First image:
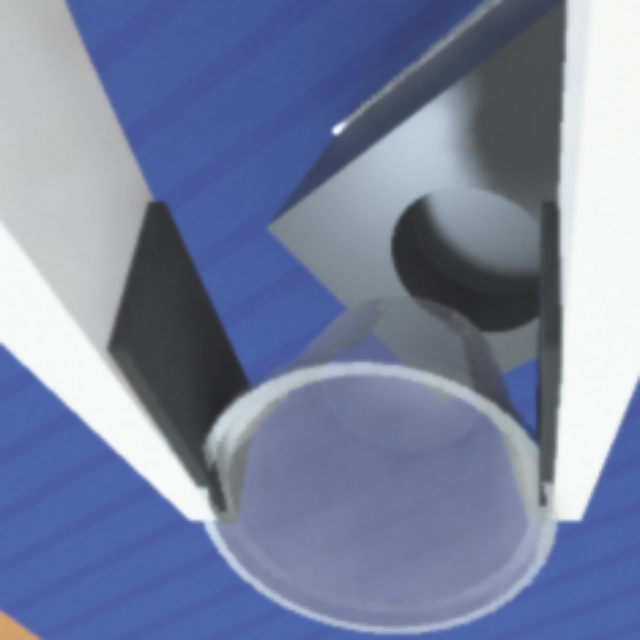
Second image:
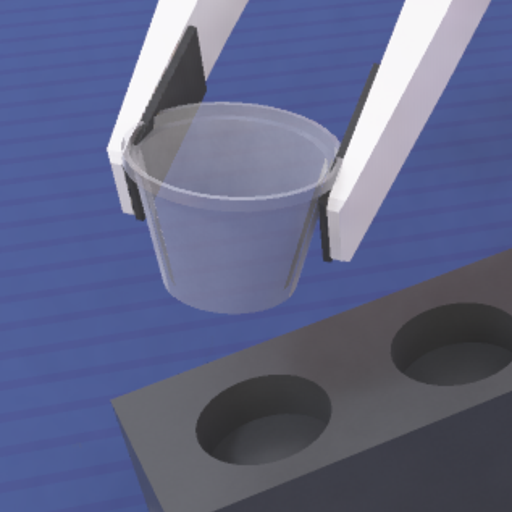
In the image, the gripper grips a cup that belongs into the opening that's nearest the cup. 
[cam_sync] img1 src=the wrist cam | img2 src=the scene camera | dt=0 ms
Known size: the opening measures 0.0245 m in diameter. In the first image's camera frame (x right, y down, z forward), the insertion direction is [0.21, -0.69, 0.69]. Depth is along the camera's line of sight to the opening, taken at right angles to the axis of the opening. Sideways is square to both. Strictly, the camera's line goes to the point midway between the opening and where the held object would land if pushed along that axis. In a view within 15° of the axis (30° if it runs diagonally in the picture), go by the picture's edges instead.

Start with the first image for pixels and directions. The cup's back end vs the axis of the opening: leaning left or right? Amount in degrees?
Right, 7°
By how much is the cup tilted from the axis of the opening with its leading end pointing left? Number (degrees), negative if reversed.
7
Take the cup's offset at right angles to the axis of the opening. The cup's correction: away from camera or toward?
Away from the camera.
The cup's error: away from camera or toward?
Toward the camera.
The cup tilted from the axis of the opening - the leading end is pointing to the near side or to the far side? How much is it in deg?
Far side, 12°
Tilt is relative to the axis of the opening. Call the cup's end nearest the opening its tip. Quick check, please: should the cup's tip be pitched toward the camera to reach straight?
Yes
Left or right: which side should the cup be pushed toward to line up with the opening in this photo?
right
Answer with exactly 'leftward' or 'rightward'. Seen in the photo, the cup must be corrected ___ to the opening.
rightward
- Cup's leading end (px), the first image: (406, 379)
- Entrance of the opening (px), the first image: (473, 264)
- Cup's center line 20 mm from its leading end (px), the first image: (384, 487)
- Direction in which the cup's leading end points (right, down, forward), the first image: [0.01, -0.59, 0.80]
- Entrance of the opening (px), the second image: (263, 418)
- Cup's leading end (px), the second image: (230, 278)
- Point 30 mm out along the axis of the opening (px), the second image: (226, 281)
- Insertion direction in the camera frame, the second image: [0.13, 0.76, 0.64]
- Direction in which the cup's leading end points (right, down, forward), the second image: [-0.10, 0.82, 0.56]
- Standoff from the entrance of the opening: 28.4 mm
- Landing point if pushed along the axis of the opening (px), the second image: (264, 407)
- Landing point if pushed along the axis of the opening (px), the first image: (467, 246)
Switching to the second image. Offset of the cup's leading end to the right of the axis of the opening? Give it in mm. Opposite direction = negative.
0.7
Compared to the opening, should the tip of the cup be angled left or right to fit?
Right.
